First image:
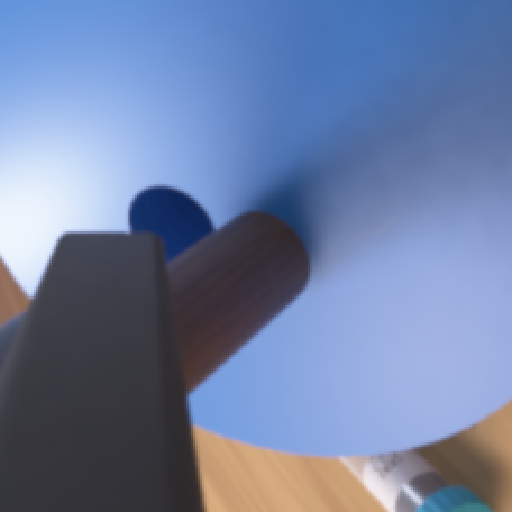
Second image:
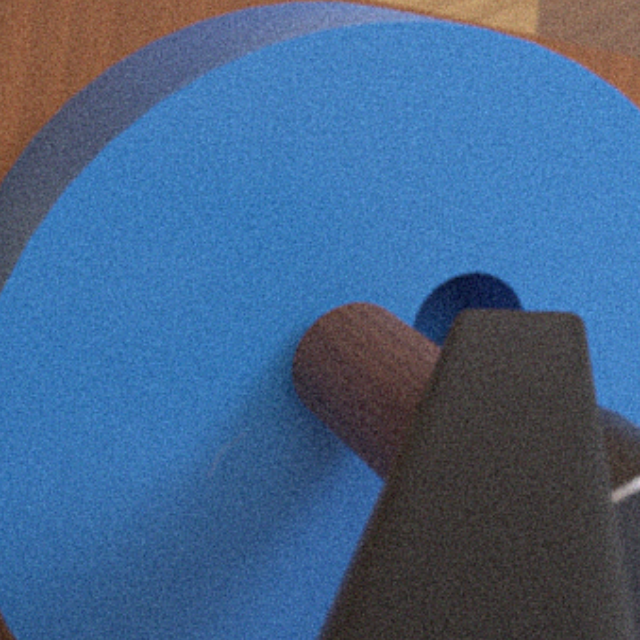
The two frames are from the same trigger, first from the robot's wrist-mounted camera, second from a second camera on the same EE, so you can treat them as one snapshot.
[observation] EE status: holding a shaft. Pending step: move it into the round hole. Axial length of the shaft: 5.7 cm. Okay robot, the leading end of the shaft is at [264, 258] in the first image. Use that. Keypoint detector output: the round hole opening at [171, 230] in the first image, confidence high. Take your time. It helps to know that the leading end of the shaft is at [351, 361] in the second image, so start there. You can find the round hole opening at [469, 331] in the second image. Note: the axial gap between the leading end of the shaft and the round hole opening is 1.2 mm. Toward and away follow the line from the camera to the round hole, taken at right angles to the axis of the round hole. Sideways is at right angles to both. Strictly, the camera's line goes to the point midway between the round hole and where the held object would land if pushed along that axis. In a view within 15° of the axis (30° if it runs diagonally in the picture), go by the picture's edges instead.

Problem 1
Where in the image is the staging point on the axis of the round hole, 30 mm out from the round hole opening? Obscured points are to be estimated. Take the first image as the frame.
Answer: [66, 338]
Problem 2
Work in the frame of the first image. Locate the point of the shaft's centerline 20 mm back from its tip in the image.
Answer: [189, 318]
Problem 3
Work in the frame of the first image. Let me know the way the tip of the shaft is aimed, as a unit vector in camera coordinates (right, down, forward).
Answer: [0.58, -0.37, 0.73]
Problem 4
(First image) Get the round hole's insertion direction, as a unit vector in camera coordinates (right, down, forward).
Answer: [0.48, -0.47, 0.74]
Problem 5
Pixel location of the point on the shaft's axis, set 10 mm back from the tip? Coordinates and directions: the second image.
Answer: [389, 393]
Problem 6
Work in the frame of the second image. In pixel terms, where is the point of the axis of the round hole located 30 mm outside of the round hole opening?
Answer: [582, 414]
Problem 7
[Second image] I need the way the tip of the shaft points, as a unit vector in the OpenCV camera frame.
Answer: [-0.57, -0.32, 0.76]
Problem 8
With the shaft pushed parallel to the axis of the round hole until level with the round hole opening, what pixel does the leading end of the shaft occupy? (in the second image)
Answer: [347, 357]
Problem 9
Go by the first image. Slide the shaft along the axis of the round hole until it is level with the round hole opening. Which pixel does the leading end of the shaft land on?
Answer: [267, 254]
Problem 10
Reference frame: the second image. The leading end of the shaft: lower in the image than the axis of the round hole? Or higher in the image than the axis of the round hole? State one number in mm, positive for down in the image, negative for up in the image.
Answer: 0.7
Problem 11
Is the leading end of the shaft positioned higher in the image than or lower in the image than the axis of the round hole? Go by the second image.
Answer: lower
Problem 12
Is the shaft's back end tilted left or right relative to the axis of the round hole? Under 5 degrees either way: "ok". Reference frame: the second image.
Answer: right
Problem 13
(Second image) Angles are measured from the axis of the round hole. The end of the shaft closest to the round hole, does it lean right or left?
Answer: It leans left.
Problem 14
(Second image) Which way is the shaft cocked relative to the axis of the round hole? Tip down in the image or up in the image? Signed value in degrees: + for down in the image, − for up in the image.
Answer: -4.6
